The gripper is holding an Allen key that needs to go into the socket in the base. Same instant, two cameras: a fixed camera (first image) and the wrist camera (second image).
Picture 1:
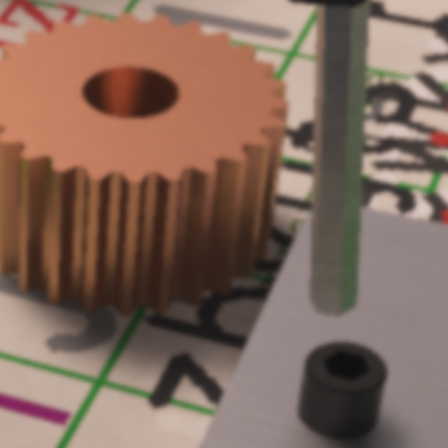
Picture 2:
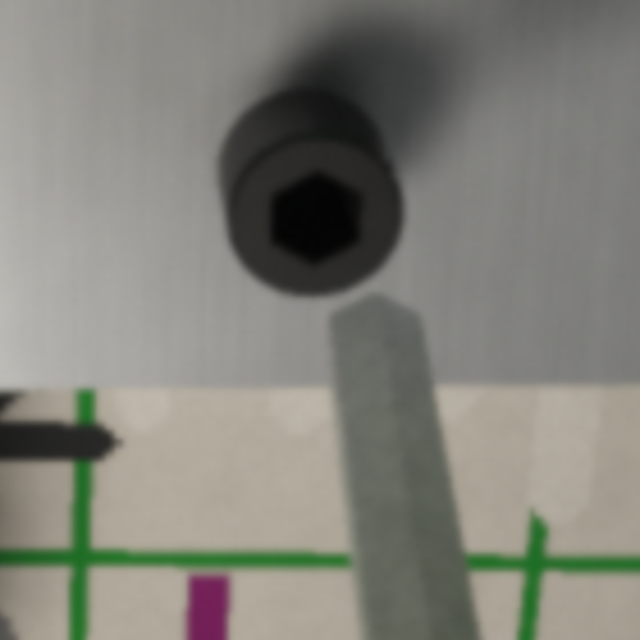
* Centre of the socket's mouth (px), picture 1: (346, 365)
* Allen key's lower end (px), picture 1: (333, 305)
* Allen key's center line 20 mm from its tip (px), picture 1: (338, 149)
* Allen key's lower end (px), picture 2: (373, 333)
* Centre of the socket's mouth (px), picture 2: (316, 218)
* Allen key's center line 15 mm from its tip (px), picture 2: (399, 504)
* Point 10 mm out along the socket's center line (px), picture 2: (337, 292)
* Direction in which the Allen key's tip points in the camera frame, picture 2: [0.00, -0.49, 0.87]
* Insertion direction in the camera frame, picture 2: [-0.04, -0.38, 0.92]
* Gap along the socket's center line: 9.8 mm
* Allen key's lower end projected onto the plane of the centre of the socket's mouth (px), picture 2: (350, 259)
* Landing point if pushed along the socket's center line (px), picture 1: (322, 370)
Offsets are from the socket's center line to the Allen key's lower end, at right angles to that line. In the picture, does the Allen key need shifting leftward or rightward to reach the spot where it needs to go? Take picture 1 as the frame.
It needs shifting rightward.
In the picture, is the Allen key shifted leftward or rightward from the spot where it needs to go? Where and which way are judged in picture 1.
It's shifted leftward.
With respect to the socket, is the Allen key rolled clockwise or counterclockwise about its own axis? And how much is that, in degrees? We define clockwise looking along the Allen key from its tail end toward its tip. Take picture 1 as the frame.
1 degree counterclockwise
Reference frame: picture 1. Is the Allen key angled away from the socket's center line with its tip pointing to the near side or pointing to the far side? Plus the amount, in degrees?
3 degrees to the near side
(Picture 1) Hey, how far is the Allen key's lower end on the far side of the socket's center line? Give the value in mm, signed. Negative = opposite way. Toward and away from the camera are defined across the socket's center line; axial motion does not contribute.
-1.6
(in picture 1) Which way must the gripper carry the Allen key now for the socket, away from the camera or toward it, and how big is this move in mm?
Away from the camera, 1.6 mm.
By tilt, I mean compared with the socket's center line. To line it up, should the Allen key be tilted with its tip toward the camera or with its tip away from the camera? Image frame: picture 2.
Tilt it 6° with its tip away from the camera.
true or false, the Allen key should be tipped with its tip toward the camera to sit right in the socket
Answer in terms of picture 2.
false
